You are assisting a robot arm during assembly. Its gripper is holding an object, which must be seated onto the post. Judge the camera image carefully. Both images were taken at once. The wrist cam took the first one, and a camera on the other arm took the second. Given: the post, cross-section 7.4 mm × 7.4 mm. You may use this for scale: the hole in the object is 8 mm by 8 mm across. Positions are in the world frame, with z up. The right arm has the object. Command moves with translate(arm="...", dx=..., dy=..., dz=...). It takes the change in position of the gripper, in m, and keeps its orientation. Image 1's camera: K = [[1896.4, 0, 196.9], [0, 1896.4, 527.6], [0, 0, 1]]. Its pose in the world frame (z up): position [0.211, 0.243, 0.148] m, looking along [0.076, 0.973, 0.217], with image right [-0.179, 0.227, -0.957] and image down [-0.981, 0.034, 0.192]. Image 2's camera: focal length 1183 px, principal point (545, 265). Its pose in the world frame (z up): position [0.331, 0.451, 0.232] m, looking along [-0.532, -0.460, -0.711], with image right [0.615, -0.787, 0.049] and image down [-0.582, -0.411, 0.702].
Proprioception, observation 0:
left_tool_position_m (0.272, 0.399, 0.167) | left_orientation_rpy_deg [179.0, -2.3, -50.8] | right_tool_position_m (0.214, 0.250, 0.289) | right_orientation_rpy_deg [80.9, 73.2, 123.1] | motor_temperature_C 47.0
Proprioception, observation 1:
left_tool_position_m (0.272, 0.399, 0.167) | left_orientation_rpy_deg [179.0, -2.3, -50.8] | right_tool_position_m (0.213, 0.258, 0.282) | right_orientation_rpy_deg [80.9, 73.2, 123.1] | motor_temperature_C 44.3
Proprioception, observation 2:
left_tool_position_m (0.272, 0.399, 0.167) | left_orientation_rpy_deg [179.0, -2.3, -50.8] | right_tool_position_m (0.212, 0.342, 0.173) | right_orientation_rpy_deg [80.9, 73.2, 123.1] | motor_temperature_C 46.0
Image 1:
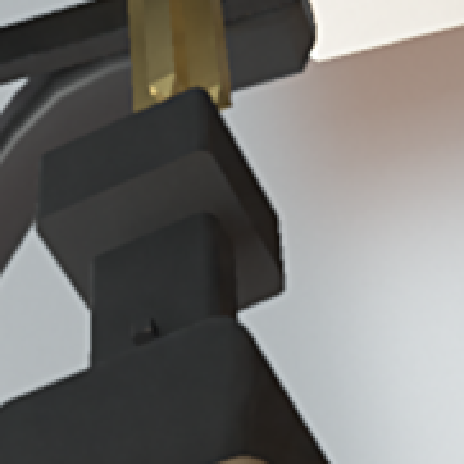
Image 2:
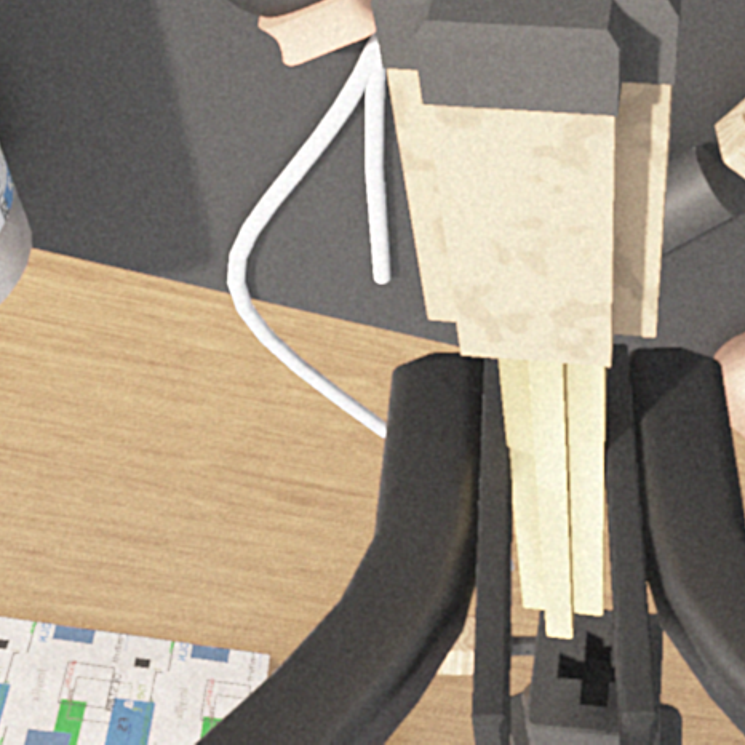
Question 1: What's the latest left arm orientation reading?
[179.0, -2.3, -50.8]
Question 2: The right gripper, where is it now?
(0.212, 0.342, 0.173)
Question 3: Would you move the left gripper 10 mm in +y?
translate(arm="left", dx=0.000, dy=0.010, dz=0.000)
